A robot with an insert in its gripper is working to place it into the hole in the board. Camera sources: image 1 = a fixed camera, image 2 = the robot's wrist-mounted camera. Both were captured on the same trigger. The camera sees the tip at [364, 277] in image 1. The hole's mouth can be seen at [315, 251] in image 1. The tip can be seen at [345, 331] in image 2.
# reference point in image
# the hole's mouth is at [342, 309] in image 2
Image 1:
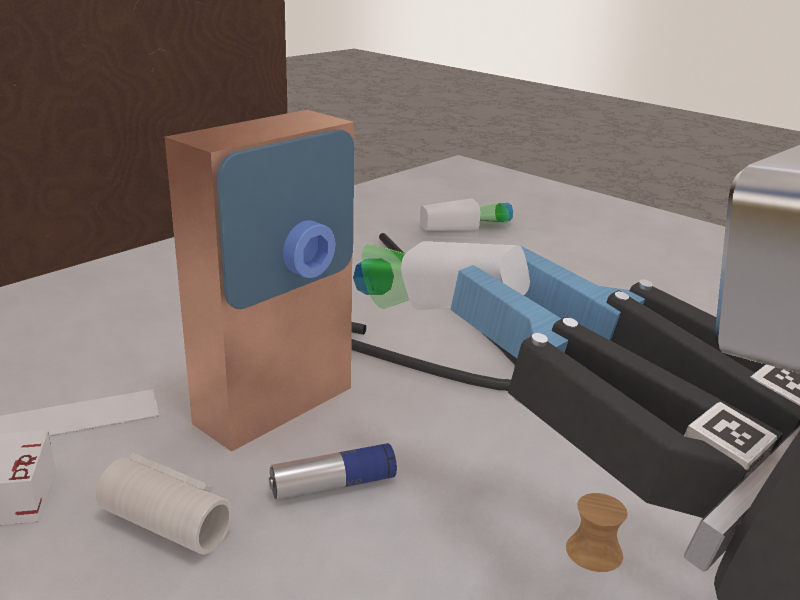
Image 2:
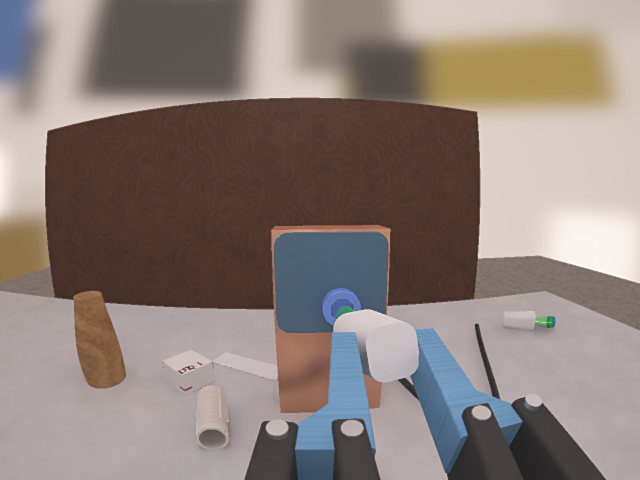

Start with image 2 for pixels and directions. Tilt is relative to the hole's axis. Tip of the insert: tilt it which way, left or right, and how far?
10° to the right

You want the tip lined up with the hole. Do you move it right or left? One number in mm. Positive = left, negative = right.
-2.2

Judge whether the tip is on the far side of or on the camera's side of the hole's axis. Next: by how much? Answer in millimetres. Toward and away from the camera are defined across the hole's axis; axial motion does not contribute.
Far side, 0.1 mm

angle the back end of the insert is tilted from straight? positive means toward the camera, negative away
+16°

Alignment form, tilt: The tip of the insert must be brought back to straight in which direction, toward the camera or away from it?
The tip must be brought back 16° toward the camera.
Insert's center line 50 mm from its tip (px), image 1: [469, 274]
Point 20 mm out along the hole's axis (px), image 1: [349, 265]
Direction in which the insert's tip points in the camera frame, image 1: [-0.76, 0.00, 0.65]
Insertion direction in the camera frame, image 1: [-0.74, -0.32, 0.59]
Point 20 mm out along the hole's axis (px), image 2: [346, 322]
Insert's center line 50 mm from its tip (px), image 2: [375, 344]
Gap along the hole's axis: 30.3 mm
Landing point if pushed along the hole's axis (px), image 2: [338, 311]
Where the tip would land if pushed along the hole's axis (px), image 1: [312, 255]

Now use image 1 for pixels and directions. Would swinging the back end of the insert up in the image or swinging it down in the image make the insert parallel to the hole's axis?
Down

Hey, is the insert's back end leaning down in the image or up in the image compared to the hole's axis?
Up

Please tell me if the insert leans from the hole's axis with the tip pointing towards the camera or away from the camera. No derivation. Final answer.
Away

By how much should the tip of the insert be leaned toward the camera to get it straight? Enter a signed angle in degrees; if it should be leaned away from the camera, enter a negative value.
6°

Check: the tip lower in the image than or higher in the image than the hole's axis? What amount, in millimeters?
Lower, 1.8 mm
